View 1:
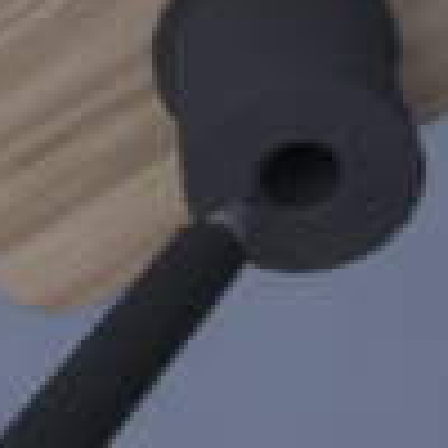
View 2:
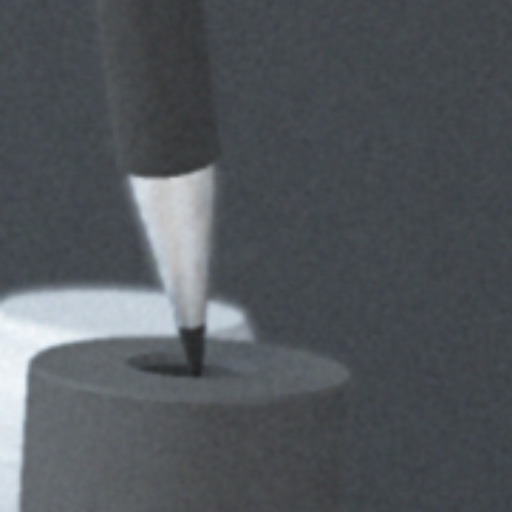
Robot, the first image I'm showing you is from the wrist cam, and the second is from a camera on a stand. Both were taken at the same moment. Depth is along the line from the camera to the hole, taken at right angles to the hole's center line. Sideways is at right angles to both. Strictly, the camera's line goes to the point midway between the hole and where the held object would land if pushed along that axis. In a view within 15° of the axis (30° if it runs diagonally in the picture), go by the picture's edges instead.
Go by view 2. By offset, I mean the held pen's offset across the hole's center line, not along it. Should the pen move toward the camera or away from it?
away

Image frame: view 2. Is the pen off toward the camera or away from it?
toward
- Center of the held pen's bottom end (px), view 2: [197, 375]
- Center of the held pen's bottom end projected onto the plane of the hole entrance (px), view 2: [197, 378]
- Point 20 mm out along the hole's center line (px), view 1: [320, 264]
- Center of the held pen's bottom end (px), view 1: [252, 197]
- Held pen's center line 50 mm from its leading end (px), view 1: [97, 387]
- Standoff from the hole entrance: 0.0003 m
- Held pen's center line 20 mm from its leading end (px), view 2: [164, 112]

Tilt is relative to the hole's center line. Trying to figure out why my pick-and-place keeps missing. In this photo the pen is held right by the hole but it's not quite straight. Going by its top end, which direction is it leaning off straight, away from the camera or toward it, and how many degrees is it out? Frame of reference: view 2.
Toward the camera, 16°

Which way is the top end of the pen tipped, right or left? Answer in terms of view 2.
It's tipped left.

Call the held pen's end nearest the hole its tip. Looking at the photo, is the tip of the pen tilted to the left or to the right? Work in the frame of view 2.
To the right.
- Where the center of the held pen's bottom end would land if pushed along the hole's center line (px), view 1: [252, 196]
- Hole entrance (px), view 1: [301, 179]
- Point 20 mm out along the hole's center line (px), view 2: [208, 85]
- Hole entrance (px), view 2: [191, 365]
